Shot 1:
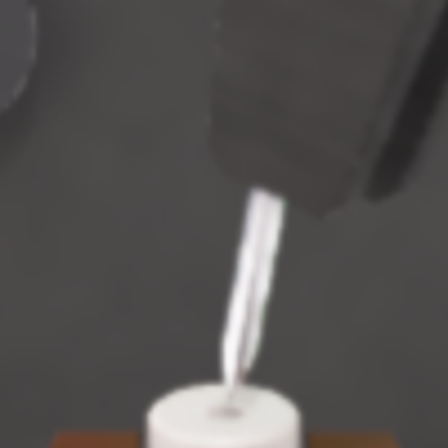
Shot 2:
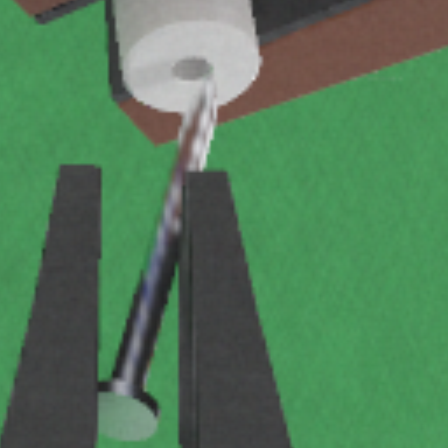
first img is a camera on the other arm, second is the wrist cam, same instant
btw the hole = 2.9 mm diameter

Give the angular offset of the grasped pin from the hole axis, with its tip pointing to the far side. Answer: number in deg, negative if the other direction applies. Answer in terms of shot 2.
3

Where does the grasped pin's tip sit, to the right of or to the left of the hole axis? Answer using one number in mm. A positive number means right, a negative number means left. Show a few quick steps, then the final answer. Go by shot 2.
Tip at [211, 74], hole at [191, 70]
Gap along the axis ≈ 1.7 mm
Pushed straight in, it lands at [209, 58]
Its miss has a component of 19.1 px right
Scale that way ≈ 12.75 px/mm
Offset = 19.1 / 12.75 = 1.5 mm
Answer: 1.5

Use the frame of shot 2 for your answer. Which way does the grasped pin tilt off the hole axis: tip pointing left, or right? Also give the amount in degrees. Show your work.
Tip at [211, 74]
30 mm back along its center line: [123, 399]
If it were straight, that would be at [267, 412]
The difference has a component of 140.7 px left
At about 14.61 px/mm, that's 140.7 / 14.61 = 9.6 mm
Its rear end leans asin(9.6 / 30) = 19° that way, so its tip points right
Answer: Right, 19°

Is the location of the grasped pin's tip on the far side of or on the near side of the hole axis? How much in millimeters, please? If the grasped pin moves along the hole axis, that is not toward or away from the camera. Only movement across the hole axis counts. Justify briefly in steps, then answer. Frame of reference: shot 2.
Shot 2: tip at [211, 74], hole at [191, 70]
Shot 1: tip at [230, 399], hole at [223, 411]
Let g be the gap along the axis, d the offset away from shot 2's camera, and s the offset to the right in shot 2
s ≈ 1.5 mm
In shot 2 it looks 0.5 mm out along the axis: 0.77 g + 0.64 d = 0.5
In shot 1 it looks 0.5 mm across the axis (right is positive): -0.92 d - 0.4 s = 0.5
Solving: g = 1.6 mm, d = -1.2 mm
Answer: Near side, 1.2 mm
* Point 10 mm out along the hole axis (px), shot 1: [223, 281]
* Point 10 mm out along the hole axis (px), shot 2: [207, 172]
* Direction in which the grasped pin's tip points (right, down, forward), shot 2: [0.24, -0.62, 0.75]
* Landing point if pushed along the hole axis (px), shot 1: [230, 420]

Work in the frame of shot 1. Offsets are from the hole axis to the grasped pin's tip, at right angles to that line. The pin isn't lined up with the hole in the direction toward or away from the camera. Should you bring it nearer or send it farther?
Farther

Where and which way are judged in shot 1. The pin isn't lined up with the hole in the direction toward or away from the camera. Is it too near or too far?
Too near
